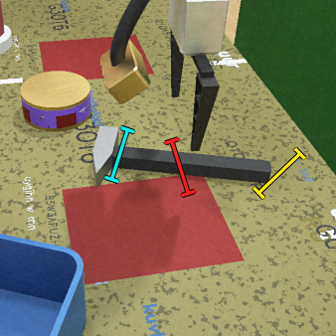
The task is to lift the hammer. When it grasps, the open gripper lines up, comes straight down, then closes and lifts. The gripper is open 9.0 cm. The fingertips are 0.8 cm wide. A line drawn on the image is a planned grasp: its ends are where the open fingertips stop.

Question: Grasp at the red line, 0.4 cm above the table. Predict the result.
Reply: It swings in the fingers, since they grip too far from its center of mass.
